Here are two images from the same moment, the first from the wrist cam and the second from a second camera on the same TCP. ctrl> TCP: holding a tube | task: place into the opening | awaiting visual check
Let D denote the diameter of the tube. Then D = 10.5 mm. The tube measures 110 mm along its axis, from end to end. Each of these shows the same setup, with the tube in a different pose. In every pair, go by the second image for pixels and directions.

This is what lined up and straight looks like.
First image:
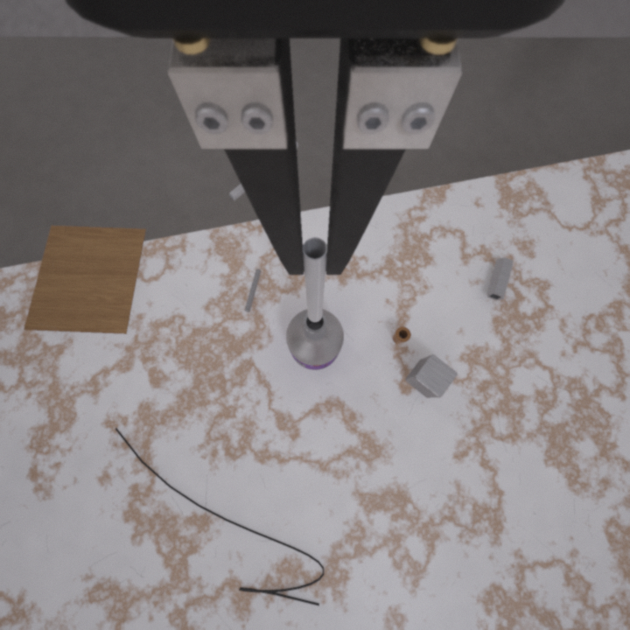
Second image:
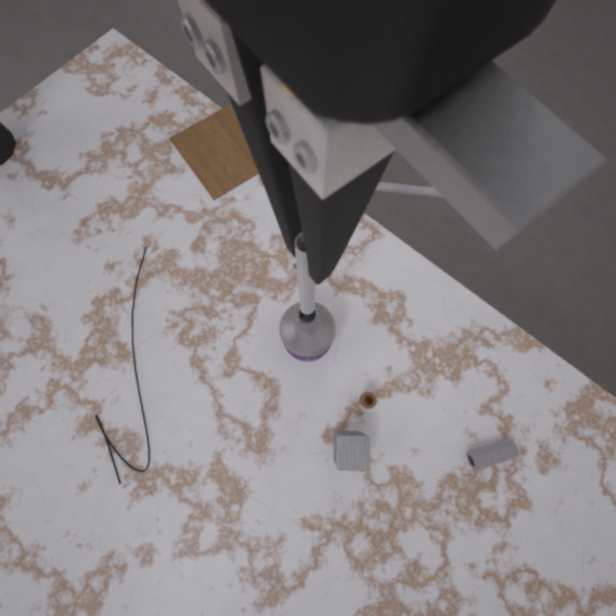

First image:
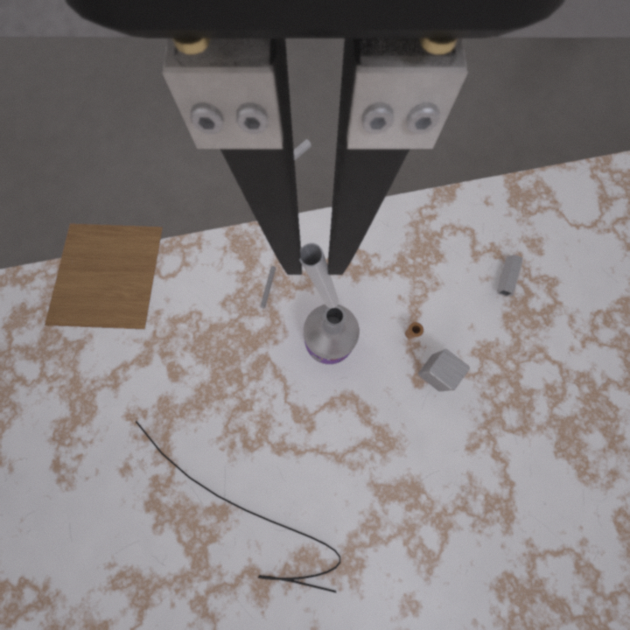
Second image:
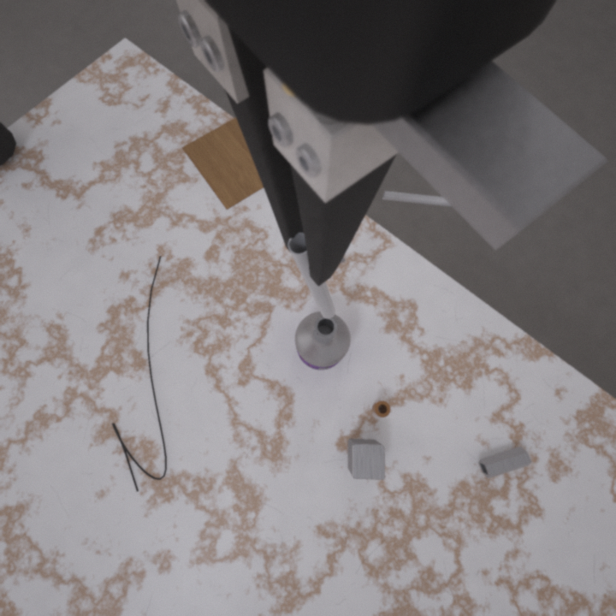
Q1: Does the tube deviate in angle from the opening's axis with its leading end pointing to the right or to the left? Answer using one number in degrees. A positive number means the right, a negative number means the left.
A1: 10

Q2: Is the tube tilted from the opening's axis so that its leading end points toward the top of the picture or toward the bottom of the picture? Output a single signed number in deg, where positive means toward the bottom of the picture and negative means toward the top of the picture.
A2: 2

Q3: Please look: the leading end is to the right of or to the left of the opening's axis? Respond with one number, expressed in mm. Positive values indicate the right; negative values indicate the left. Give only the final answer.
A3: 0.4

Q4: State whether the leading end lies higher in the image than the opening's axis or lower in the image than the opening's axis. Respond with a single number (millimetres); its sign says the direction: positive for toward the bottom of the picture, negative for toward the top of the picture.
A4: -5.3

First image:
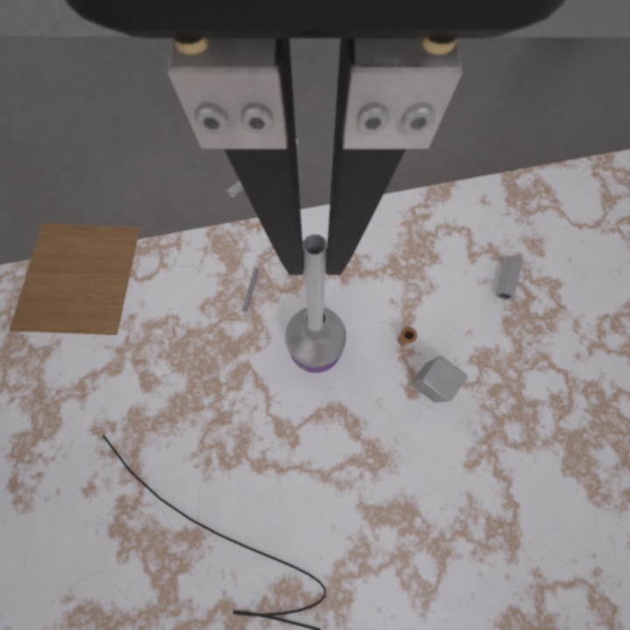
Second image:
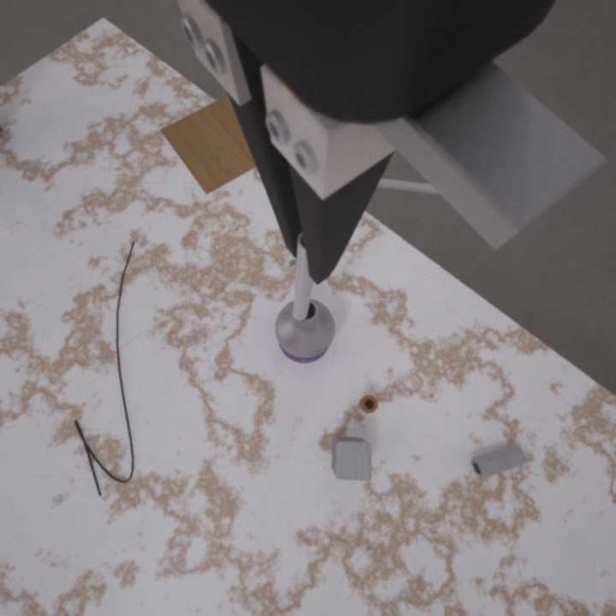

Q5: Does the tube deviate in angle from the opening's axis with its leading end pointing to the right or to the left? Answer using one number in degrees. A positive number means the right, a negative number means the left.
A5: -2

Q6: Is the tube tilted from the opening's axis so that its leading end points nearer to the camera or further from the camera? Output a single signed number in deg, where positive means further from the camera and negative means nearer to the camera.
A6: -2

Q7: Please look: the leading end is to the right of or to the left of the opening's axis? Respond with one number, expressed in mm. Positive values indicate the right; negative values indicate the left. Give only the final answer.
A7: -4.8

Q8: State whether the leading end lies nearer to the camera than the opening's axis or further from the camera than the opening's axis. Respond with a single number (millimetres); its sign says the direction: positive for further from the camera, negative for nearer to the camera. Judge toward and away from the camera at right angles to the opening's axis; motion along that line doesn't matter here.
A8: -3.4

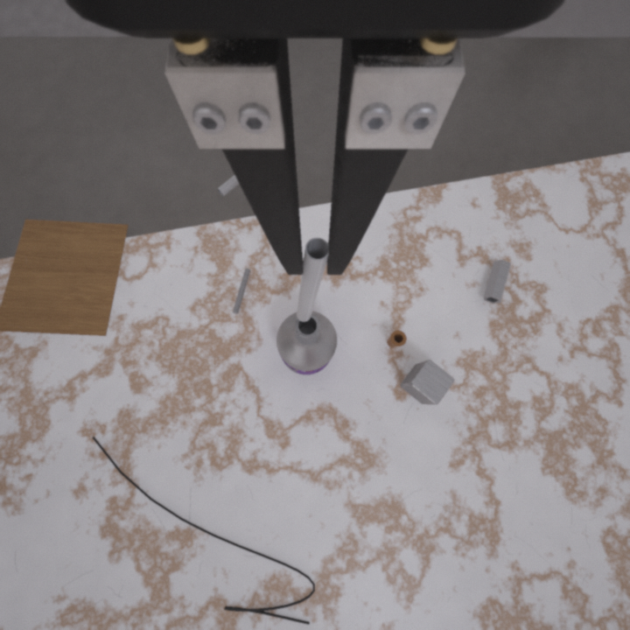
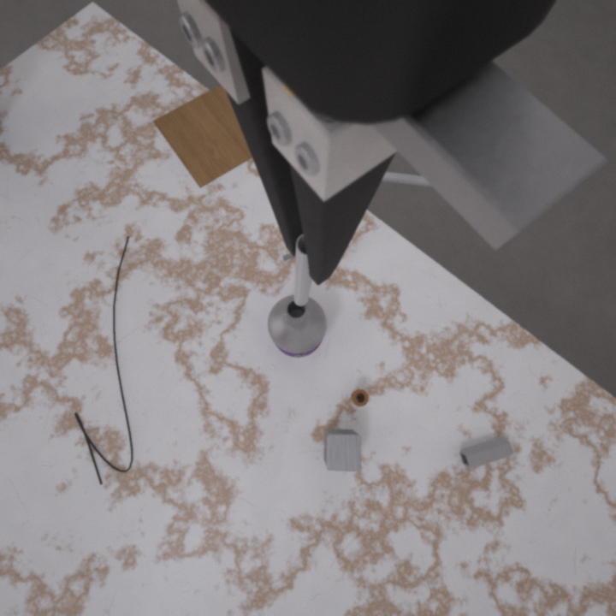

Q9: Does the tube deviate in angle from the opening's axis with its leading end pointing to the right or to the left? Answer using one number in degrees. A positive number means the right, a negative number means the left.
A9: -2

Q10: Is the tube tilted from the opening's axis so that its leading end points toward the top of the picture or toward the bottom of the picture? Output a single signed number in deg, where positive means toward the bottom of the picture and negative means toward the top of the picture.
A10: -2

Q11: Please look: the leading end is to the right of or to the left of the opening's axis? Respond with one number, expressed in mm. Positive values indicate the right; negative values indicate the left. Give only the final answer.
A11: 3.6

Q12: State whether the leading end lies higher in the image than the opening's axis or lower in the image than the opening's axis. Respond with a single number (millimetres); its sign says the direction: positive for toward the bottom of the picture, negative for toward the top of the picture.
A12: -6.5

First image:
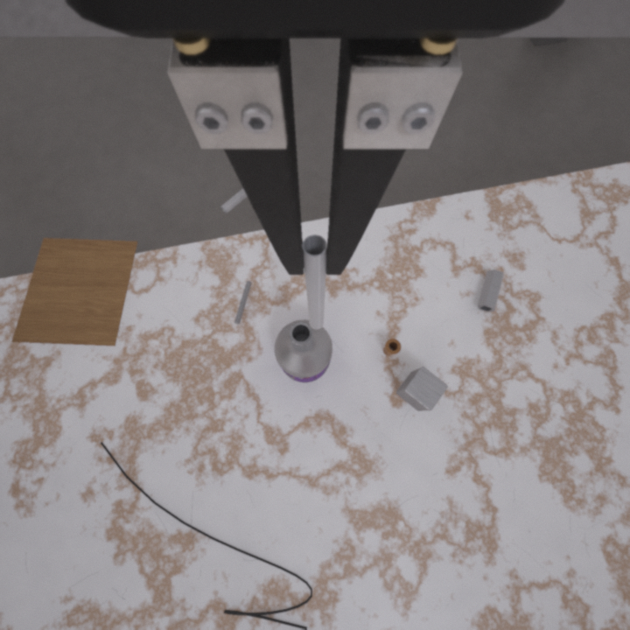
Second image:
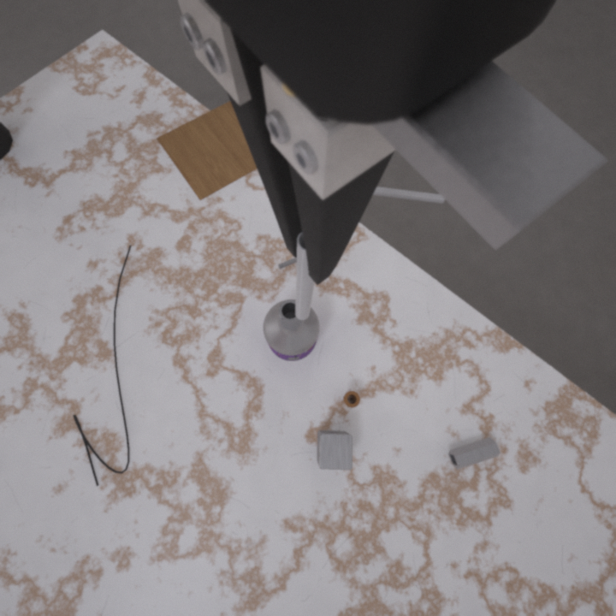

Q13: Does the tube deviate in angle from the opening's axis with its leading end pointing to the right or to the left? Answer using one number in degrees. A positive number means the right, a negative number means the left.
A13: -1

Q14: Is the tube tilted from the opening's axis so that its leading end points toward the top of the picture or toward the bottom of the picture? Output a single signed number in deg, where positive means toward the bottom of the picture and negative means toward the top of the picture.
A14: 1

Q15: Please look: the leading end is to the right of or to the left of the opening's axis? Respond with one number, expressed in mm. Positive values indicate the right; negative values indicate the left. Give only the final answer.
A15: 9.7

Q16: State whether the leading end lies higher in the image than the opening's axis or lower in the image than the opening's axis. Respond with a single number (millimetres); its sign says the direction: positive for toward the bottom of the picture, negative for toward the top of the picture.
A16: 7.9

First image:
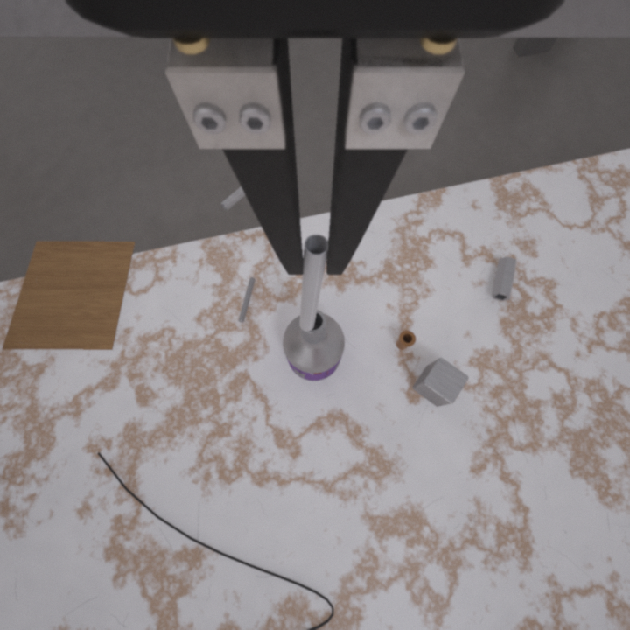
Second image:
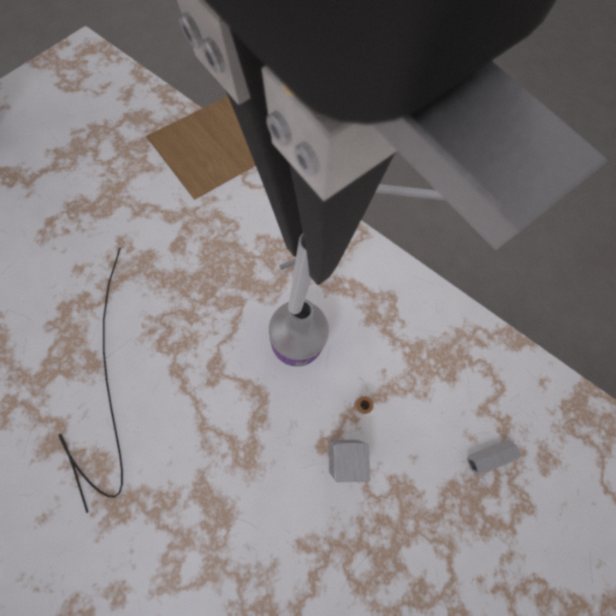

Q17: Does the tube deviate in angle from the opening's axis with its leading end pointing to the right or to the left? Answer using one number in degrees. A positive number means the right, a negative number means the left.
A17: -2

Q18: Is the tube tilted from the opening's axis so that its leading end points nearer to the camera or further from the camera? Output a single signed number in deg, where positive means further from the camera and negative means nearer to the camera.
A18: 3

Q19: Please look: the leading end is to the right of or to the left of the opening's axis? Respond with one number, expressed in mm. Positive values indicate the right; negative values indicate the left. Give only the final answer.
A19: -5.4

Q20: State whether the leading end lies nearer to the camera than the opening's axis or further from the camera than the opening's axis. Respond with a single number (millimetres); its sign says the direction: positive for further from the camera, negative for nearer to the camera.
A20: 1.4
